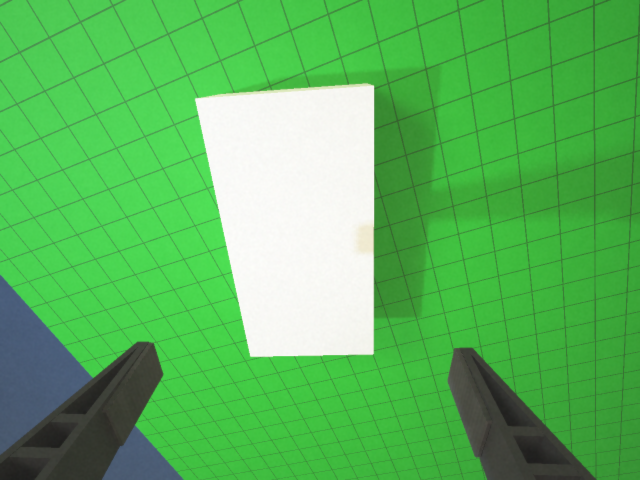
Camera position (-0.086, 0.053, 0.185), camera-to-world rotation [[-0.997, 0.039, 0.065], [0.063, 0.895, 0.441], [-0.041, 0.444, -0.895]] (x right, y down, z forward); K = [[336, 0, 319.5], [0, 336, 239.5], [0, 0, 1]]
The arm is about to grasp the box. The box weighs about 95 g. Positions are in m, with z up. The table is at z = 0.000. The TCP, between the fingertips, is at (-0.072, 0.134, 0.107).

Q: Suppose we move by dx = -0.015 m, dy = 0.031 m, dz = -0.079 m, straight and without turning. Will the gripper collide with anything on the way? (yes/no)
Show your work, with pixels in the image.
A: Path of the gripper's tip: (302, 361) to (346, 294)
Height above the table: 0.107 m to 0.028 m
After 0.079 m, a finger hits the box at (258, 306).
Answer: yes
